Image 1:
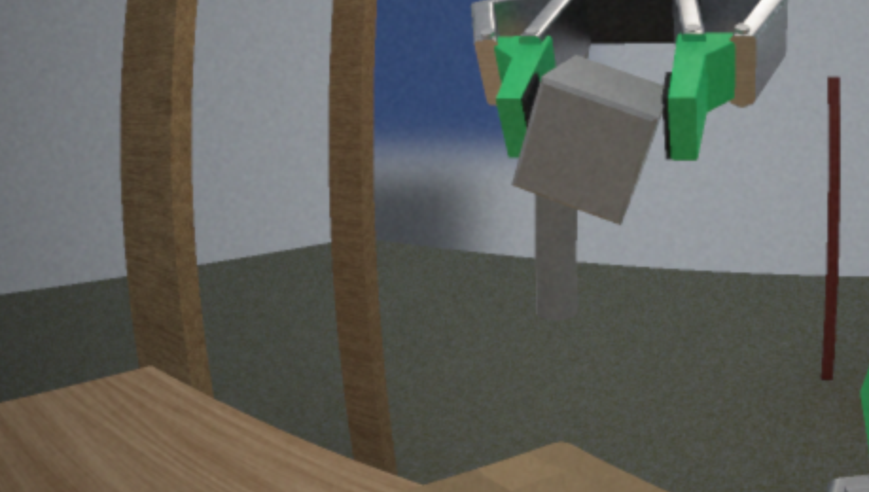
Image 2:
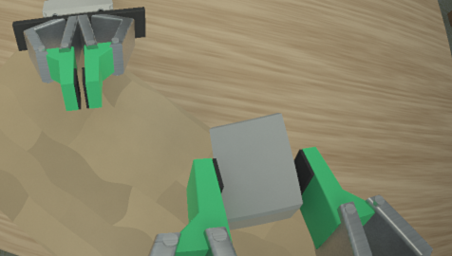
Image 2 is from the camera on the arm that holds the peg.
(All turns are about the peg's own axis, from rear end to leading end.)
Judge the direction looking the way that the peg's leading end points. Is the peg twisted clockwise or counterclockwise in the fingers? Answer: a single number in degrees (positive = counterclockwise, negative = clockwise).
19.8
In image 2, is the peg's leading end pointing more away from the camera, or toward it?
away
